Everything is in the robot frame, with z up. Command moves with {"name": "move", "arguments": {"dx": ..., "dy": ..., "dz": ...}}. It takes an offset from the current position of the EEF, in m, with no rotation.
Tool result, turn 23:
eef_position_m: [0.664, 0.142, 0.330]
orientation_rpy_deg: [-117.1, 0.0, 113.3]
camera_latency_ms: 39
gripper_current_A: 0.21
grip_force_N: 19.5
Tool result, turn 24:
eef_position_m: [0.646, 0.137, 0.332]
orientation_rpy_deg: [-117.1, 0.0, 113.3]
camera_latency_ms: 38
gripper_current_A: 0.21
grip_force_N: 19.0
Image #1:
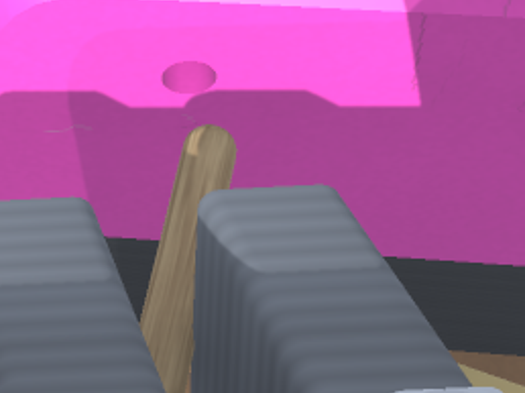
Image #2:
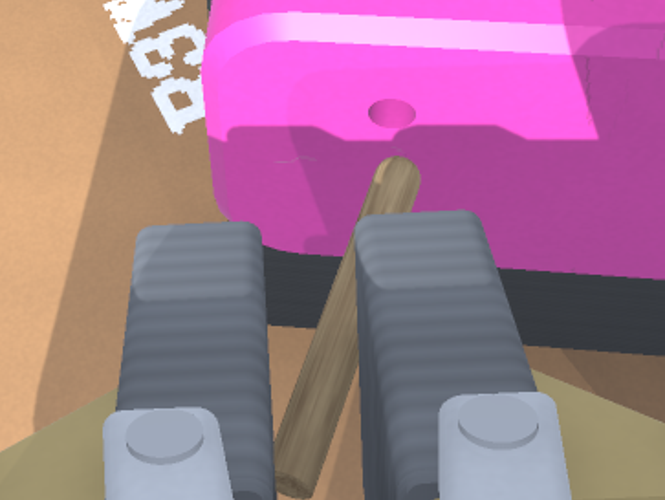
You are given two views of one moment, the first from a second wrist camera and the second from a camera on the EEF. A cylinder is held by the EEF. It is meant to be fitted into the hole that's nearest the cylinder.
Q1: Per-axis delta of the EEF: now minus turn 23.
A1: [-0.018, -0.005, 0.002]

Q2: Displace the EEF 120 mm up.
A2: {"name": "move", "arguments": {"dx": 0.000, "dy": 0.000, "dz": 0.120}}
